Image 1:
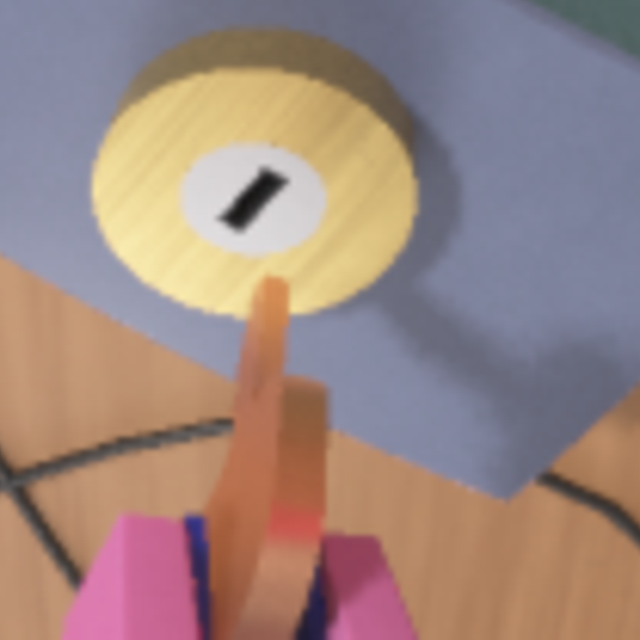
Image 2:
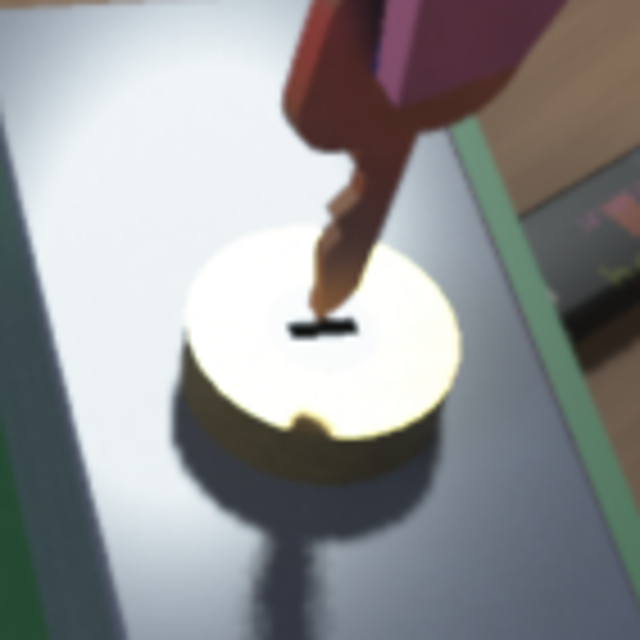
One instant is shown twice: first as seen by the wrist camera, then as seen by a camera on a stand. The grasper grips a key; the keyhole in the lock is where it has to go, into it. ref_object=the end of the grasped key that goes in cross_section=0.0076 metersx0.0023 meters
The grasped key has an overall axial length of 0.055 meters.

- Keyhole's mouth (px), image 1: [252, 200]
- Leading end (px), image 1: [266, 292]
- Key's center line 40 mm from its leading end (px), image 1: [235, 572]
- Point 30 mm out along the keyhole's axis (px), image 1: [213, 398]
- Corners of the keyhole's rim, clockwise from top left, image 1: [264, 165], [290, 179], [241, 234], [215, 220]
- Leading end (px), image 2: [319, 309]
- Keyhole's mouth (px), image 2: [322, 328]
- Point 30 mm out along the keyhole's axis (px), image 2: [366, 141]
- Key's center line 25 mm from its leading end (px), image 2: [379, 145]
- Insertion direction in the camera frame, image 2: [-0.08, 0.73, 0.68]
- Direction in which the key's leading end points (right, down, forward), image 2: [-0.18, 0.74, 0.64]
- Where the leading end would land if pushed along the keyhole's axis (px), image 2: [307, 361]
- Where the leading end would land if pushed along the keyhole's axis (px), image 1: [275, 240]
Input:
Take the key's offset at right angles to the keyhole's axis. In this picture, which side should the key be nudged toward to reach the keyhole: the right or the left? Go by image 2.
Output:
It should be nudged toward the right.
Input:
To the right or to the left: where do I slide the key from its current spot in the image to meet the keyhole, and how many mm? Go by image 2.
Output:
To the right, 0.8 mm
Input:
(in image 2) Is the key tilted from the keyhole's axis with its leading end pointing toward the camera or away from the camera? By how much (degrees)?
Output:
Toward, 3°
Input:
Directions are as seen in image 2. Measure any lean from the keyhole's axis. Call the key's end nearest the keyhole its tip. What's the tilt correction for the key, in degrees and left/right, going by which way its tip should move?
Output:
5° right
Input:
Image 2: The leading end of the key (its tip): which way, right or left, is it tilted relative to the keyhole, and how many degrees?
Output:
Left, 5°
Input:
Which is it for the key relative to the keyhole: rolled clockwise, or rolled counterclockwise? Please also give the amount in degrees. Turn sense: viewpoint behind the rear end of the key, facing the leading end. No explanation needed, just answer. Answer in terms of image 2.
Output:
Counterclockwise, 17°
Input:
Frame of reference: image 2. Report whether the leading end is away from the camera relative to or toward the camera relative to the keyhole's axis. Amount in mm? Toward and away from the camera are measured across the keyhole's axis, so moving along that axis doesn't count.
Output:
Toward, 5.3 mm
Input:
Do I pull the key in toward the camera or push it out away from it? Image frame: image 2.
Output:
Push it out away from the camera, 5.3 mm.
